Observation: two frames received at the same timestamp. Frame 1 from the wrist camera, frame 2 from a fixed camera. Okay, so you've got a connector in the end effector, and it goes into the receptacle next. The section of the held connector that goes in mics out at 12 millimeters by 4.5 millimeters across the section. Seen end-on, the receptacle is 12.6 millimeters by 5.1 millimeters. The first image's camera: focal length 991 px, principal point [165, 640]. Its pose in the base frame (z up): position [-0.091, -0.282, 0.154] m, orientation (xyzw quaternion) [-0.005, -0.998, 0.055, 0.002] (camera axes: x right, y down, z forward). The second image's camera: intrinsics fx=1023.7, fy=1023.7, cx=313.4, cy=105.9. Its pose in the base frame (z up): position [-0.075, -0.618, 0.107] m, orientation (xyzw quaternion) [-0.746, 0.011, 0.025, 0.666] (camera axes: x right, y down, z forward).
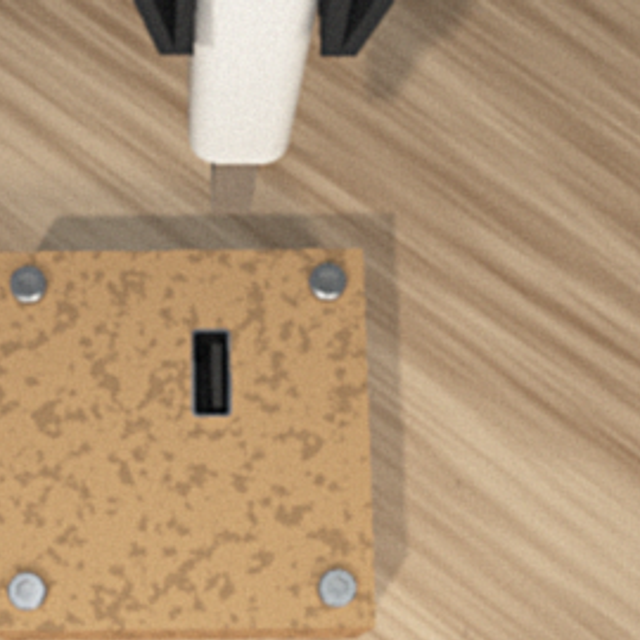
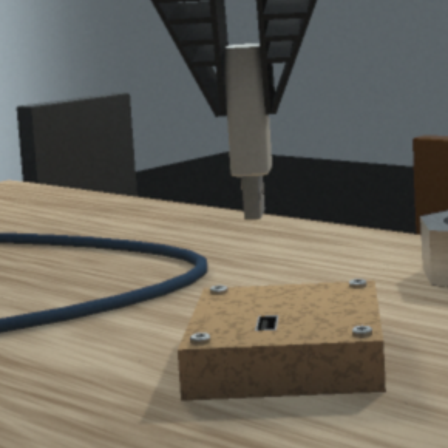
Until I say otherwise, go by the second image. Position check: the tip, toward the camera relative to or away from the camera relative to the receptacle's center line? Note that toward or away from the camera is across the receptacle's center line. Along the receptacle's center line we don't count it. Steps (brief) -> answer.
The second image: tip at [254, 215], receptacle at [267, 323]
The first image: tip at [230, 164], receptacle at [211, 373]
Let g be the gap along the axis, d the offset away from the second image's camera, and s the offset to the right in the second image
s ≈ -1.7 mm
In the second image it looks 28.6 mm out along the axis: 0.95 g + 0.31 d = 28.6
In the first image it looks 22.9 mm out along the axis: 0.37 g - 0.91 d - 0.21 s = 22.9
Solving: g = 33.7 mm, d = -11.1 mm
So: toward
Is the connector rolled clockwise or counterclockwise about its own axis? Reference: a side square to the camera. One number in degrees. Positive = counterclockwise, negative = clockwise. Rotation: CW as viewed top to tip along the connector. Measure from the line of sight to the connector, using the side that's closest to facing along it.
-6
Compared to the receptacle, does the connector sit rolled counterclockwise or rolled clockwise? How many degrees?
clockwise, 1 deg
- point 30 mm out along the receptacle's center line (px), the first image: [223, 275]
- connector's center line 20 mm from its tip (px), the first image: [245, 38]
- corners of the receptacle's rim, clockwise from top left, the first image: [193, 331], [227, 331], [229, 414], [194, 414]
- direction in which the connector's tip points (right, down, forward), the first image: [0.00, 0.11, 0.99]
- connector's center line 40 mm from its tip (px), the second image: [245, 67]
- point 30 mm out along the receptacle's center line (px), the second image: [261, 219]
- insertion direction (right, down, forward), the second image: [0.05, 0.99, 0.11]
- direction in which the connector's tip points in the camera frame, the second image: [0.05, 0.99, 0.11]
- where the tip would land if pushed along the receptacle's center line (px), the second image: [261, 336]
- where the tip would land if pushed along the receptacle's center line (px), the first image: [214, 299]
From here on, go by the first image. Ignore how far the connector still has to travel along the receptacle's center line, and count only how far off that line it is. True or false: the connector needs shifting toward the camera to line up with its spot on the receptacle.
True
